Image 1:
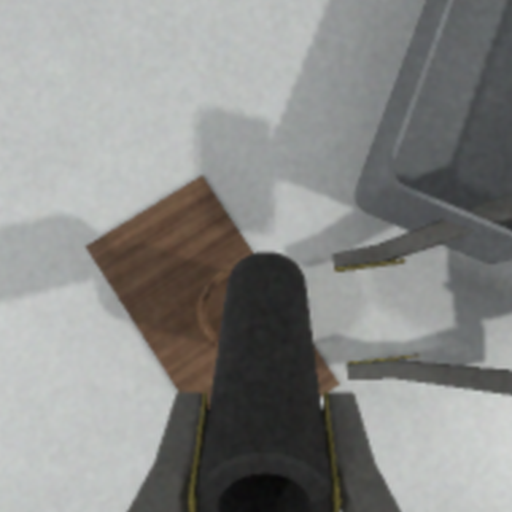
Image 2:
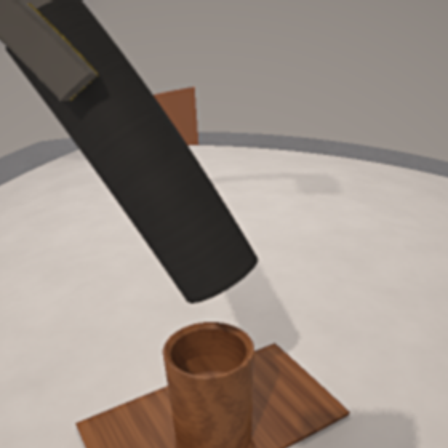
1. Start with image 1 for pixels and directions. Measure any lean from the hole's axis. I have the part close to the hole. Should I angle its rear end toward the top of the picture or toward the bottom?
Top
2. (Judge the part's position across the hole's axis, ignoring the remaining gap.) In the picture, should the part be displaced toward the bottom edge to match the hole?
Yes
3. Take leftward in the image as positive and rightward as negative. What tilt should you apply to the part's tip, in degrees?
7°
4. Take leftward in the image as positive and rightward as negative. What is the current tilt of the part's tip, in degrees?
-7°
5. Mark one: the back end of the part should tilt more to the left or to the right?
right
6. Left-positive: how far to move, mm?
5 mm
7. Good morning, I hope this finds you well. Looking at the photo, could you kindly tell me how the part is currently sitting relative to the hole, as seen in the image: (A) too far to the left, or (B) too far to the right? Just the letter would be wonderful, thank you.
B
